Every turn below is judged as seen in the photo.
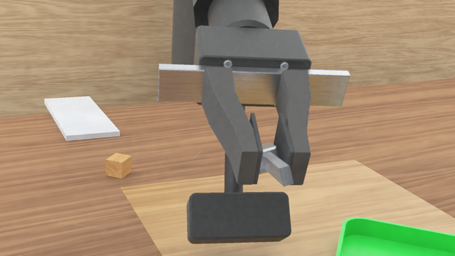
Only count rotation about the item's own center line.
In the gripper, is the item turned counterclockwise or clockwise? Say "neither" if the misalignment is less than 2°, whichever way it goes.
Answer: counterclockwise
